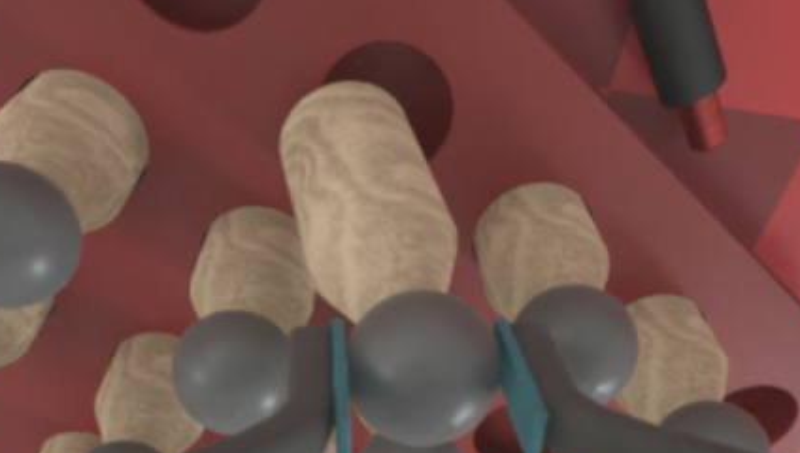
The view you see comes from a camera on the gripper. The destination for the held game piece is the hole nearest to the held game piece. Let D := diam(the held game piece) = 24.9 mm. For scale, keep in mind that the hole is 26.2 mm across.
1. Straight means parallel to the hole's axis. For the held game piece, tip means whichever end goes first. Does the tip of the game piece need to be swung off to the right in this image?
Yes.
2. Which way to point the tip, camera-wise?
Away from the camera.
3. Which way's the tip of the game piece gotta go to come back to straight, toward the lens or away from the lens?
Away
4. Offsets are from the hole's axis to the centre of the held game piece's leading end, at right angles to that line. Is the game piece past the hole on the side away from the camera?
Yes
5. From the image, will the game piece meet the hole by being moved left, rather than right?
No
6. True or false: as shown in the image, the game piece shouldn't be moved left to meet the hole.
True
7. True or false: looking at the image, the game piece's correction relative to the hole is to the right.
True
